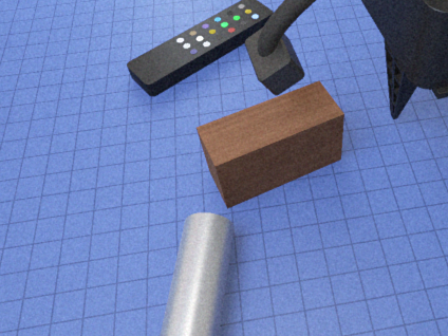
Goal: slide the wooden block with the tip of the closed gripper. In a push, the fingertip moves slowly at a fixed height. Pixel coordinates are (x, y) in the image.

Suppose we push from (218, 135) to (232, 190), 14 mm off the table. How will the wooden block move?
It slides, and turns counterclockwise by about 40° (seen from above).

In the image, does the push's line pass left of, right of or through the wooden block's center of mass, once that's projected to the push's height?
Left of it
